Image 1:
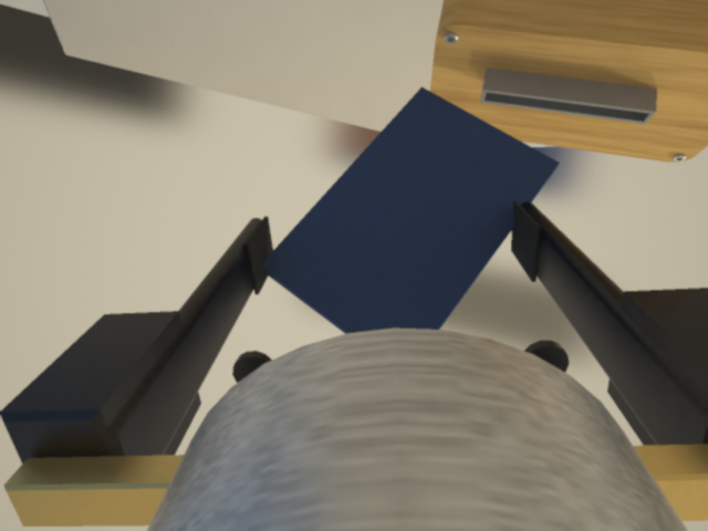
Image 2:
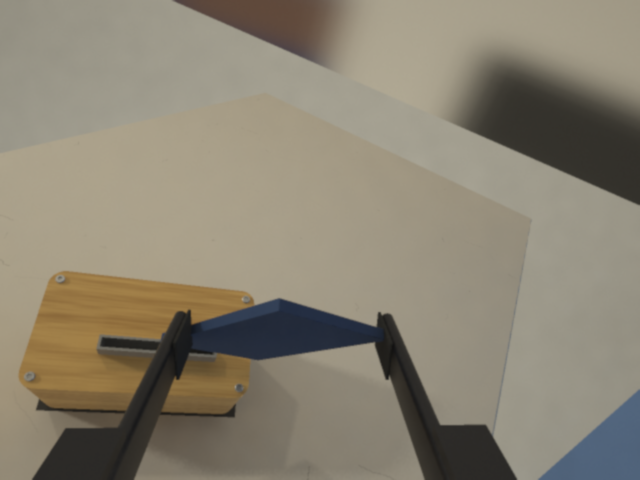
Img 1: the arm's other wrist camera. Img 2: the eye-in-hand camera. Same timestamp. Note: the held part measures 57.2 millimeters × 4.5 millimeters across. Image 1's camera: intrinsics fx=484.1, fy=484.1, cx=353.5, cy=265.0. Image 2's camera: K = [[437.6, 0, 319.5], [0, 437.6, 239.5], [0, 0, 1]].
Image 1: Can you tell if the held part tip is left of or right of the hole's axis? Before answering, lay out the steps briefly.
Tip at (486, 126), hole at (564, 106)
Gap along the axis ≈ 14.9 mm
Pushed straight in, it lands at (492, 92)
Its miss has a component of 73.8 px left
Scale that way ≈ 2.85 px/mm
Offset = 73.8 / 2.85 = 25.9 mm
Answer: left
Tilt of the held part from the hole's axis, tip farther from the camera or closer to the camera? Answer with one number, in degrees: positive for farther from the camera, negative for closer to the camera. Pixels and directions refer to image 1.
11
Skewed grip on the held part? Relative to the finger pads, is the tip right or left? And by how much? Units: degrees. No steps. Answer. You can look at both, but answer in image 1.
39° right
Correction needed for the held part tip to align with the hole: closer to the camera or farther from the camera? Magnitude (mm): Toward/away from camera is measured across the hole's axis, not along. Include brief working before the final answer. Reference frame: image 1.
Image 1: tip at (486, 126), hole at (564, 106)
Image 2: tip at (213, 347), hole at (159, 346)
Let g be the gap along the axis, d the offset away from image 1's camera, and s the offset to the right in image 1
s ≈ -25.9 mm
In image 1 it looks 6.4 mm out along the axis: 0.81 g + 0.59 d + 0.05 s = 6.4
In image 2 it looks -2.1 mm out along the axis: 0.27 g + 0.96 d - 0.03 s = -2.1
Solving: g = 14.7 mm, d = -7.1 mm
Answer: 7.1 mm farther
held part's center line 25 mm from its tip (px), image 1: (448, 173)
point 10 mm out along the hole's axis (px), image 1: (561, 130)
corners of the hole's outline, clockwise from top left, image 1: (486, 92), (650, 113), (643, 121), (484, 100)
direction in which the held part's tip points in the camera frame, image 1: [0.61, -0.74, 0.29]
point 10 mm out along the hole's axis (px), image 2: (159, 340)
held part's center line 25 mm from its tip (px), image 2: (240, 342)
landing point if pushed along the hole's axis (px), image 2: (210, 355)
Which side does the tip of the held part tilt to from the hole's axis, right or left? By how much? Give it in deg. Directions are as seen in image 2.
25° left
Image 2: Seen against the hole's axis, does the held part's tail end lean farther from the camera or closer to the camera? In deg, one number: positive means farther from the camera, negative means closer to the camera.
-5
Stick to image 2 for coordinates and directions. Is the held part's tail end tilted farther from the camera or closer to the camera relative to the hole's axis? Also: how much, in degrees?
5° closer
